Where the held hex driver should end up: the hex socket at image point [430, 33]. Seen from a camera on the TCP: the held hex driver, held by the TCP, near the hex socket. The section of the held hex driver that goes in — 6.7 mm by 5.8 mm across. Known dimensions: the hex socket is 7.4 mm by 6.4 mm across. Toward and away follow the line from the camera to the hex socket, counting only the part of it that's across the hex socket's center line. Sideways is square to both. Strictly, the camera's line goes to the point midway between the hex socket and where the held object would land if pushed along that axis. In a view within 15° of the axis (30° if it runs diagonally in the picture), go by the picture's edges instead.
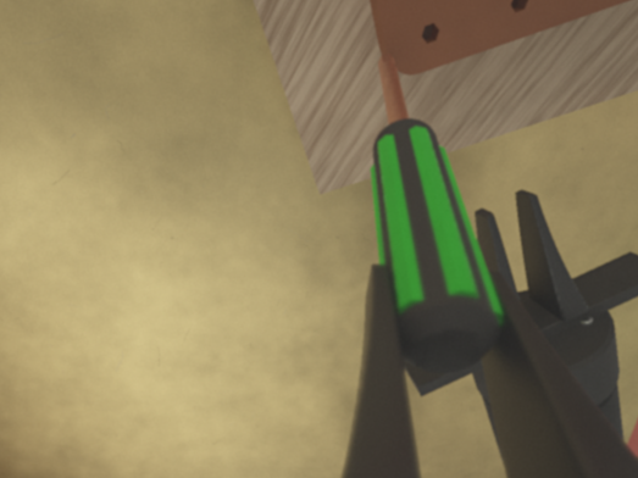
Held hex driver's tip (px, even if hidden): (386,61)
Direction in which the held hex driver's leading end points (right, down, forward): [0.01, -0.72, 0.69]
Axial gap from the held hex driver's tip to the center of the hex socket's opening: 1.3 mm
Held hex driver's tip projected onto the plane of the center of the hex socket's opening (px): (385,61)
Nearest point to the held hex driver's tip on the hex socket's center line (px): (431,33)
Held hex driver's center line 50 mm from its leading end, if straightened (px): (419,88)
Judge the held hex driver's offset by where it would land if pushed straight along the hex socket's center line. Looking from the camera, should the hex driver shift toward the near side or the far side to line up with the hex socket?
Far side
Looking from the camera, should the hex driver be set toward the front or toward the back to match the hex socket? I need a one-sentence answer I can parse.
It should be set toward the back.
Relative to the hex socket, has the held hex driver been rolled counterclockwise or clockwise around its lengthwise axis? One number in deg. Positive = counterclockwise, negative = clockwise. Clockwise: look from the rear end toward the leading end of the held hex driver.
-6
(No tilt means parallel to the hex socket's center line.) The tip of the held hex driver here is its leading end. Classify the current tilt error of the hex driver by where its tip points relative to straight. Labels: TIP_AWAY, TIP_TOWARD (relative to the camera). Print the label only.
TIP_AWAY
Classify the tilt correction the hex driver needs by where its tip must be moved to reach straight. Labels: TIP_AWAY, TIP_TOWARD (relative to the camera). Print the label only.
TIP_TOWARD
